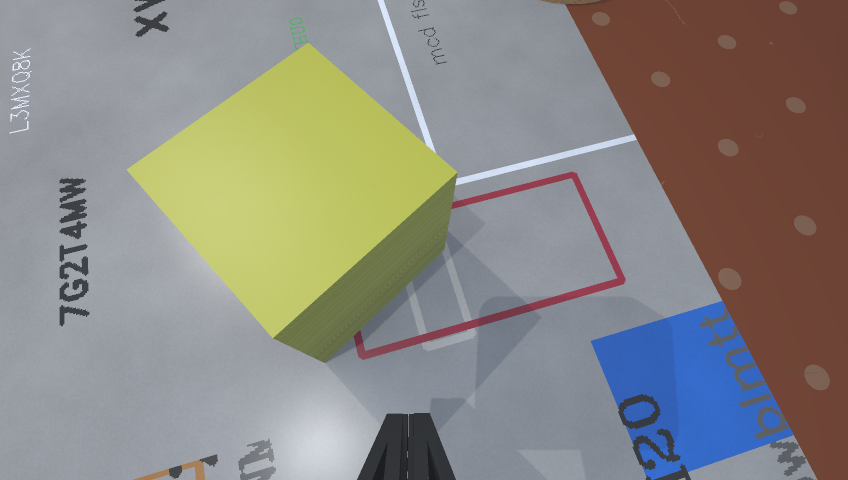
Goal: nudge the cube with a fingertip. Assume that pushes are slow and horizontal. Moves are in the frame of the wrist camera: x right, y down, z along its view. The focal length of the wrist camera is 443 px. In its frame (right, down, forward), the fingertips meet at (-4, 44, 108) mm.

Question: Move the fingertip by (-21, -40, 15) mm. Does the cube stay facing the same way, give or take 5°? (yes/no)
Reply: yes

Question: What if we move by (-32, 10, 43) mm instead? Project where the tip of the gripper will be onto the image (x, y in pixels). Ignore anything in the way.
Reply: (318, 401)

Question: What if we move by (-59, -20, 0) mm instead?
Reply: (164, 342)

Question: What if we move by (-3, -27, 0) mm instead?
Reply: (397, 310)

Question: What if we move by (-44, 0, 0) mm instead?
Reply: (226, 423)

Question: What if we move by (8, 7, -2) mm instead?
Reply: (439, 457)

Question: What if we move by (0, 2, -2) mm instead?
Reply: (408, 432)

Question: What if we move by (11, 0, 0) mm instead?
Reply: (452, 423)
